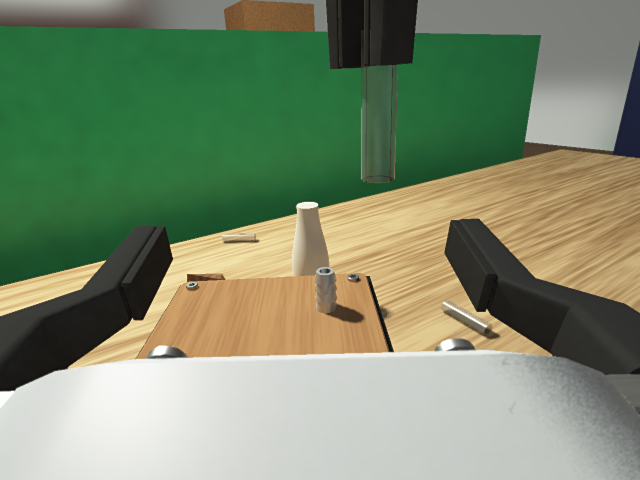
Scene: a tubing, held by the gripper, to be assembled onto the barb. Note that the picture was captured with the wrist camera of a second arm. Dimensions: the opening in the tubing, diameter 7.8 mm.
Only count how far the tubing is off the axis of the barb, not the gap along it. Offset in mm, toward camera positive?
-11.9 mm
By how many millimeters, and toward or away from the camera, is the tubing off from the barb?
11.9 mm away from the camera.
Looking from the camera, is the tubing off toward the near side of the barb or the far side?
Far side
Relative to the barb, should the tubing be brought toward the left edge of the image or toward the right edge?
It should be brought toward the left edge.
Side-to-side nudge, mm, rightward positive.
-17.4 mm
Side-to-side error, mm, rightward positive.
17.4 mm
